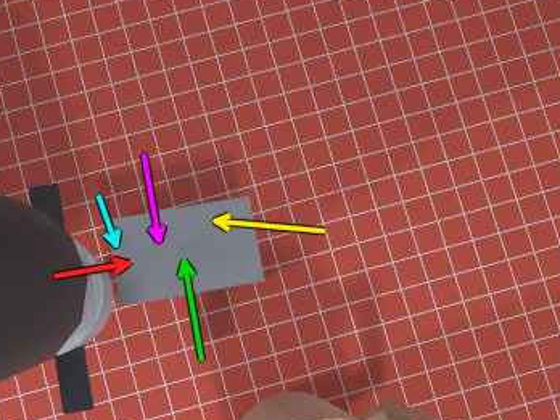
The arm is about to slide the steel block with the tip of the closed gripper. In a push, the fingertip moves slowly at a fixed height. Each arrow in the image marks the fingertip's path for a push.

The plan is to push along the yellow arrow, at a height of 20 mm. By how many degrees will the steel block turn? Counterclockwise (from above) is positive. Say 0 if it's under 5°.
8
